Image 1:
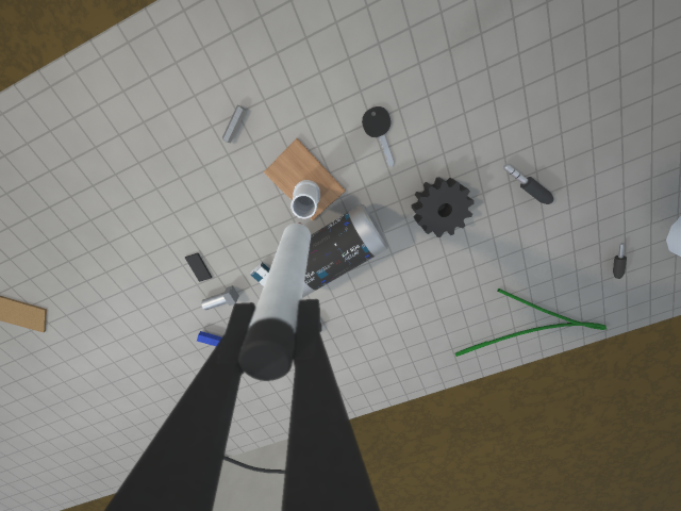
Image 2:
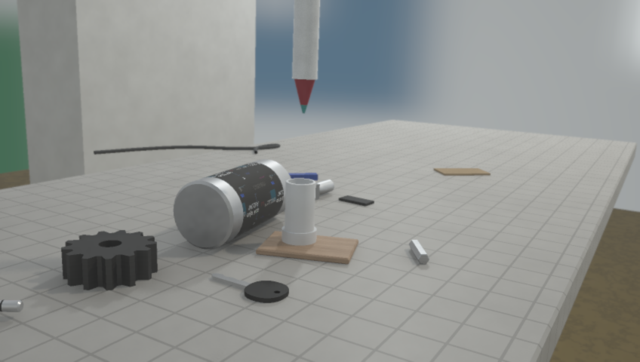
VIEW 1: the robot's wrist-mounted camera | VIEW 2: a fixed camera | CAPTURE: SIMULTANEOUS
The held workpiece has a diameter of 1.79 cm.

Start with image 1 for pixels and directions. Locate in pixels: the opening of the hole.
x=303, y=206
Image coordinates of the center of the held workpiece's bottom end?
x=300, y=223
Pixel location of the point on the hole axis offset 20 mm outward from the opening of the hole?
x=302, y=213
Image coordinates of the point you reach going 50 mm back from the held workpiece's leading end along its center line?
x=292, y=252
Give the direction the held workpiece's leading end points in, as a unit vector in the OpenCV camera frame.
[-0.03, -0.43, 0.90]
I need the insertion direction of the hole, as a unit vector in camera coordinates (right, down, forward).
[-0.03, -0.43, 0.90]
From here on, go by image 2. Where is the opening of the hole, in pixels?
x=300, y=181
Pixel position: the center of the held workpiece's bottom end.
x=303, y=113
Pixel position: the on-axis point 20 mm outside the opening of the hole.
x=301, y=155
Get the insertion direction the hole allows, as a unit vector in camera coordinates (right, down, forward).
[-0.04, 0.98, 0.21]
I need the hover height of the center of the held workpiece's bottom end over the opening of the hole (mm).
51.4 mm
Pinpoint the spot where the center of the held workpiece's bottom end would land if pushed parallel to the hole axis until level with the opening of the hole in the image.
x=301, y=182
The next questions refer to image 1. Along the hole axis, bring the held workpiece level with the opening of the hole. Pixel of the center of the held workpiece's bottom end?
x=305, y=203
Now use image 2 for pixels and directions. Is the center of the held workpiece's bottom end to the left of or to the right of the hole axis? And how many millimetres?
Right, 0.6 mm
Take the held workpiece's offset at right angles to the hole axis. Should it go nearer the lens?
No
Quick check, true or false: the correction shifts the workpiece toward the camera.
False
